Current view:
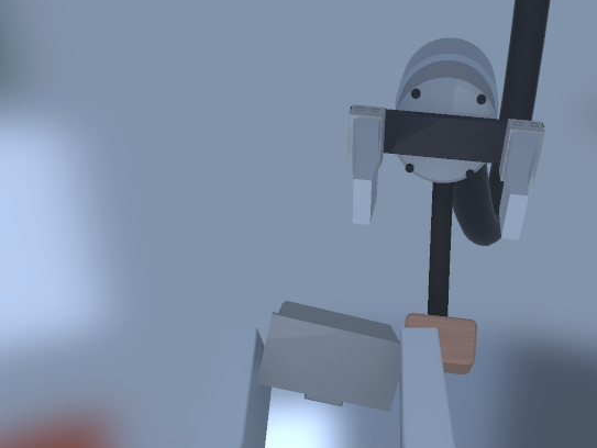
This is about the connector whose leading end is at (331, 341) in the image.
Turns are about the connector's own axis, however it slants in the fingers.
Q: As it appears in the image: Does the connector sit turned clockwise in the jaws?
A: yes

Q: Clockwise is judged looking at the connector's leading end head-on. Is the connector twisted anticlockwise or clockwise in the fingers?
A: anticlockwise

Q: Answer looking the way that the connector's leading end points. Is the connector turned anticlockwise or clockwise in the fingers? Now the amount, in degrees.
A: 15° clockwise
